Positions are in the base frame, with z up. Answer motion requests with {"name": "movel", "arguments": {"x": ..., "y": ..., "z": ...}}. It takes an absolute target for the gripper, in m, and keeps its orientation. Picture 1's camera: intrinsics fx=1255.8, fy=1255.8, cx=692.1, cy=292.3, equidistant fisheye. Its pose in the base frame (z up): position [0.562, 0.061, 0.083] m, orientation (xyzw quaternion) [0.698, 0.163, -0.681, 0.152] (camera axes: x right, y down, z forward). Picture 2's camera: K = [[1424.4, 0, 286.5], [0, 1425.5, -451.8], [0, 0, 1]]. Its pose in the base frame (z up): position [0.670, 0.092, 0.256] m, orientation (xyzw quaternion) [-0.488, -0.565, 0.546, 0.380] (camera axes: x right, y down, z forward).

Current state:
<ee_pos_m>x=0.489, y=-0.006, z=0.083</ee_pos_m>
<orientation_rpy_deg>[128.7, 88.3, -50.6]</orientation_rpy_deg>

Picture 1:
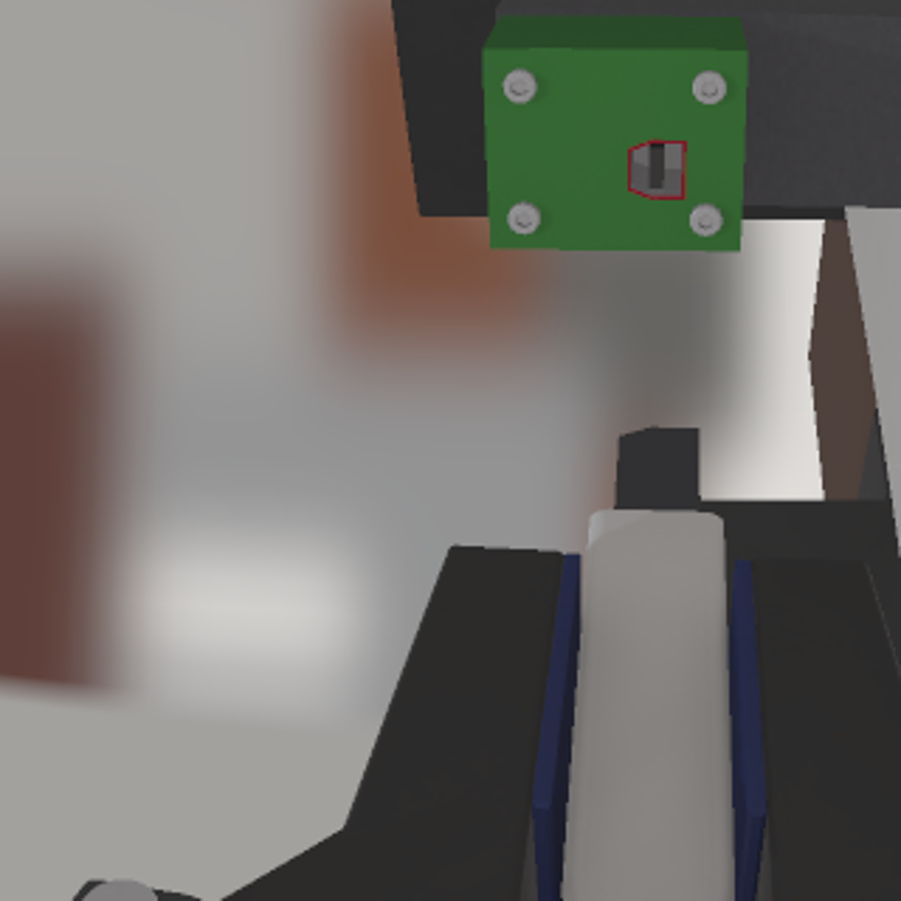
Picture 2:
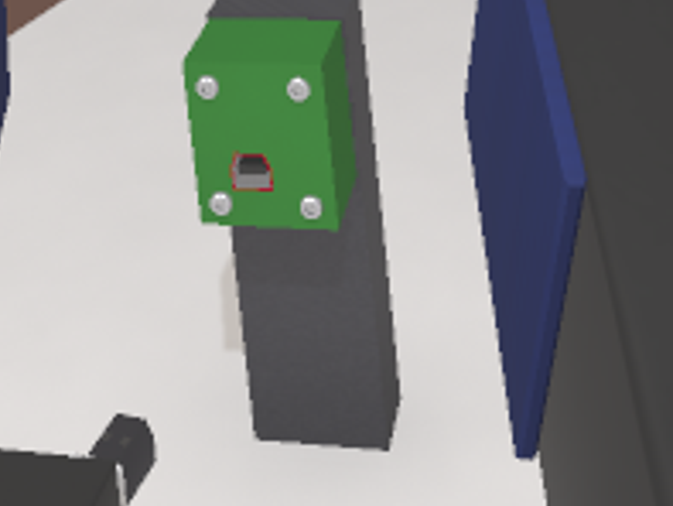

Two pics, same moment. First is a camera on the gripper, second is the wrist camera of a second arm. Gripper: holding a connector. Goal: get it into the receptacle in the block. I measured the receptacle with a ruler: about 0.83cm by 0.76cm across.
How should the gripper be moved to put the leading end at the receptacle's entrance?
{"name": "movel", "arguments": {"x": 0.410, "y": -0.007, "z": 0.084}}

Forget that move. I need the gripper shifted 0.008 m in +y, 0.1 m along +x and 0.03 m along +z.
{"name": "movel", "arguments": {"x": 0.589, "y": 0.002, "z": 0.113}}
